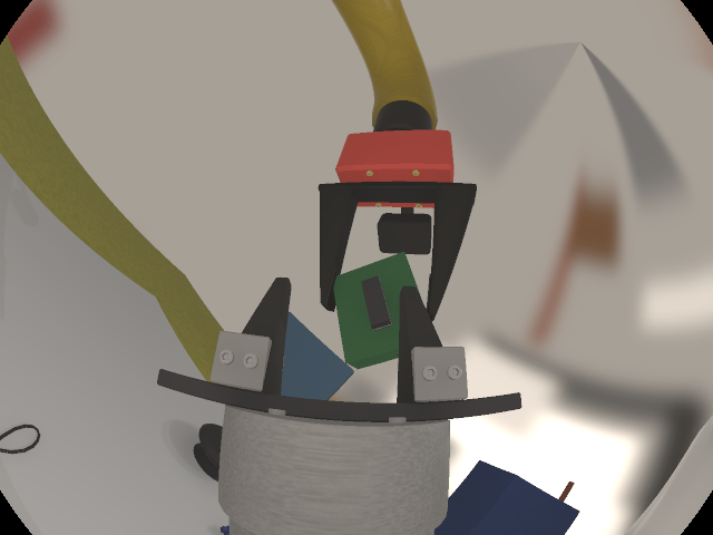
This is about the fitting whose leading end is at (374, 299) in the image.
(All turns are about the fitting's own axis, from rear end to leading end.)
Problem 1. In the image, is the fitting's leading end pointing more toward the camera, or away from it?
toward
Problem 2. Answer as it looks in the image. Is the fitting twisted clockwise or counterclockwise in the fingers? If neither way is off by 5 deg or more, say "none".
counterclockwise
